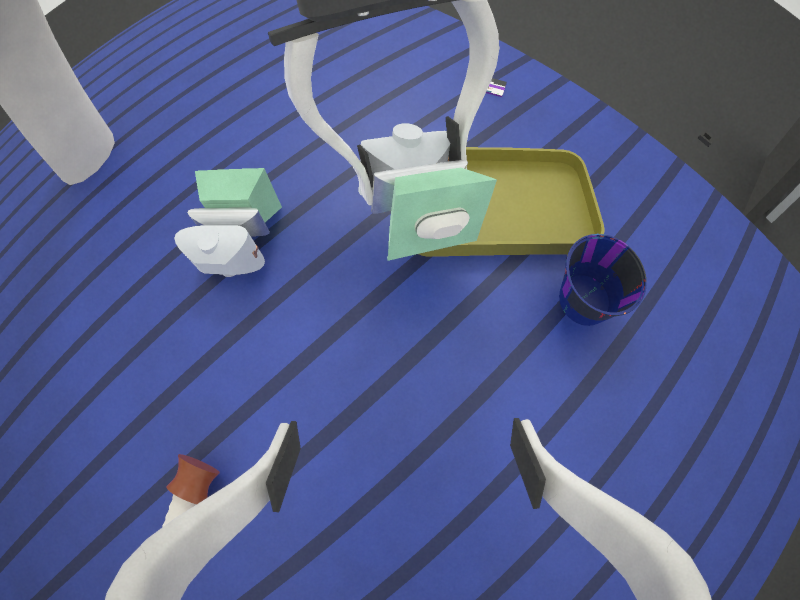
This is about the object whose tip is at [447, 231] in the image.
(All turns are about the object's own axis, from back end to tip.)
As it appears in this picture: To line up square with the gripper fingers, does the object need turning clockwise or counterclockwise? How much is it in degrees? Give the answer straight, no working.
Counterclockwise, 11°
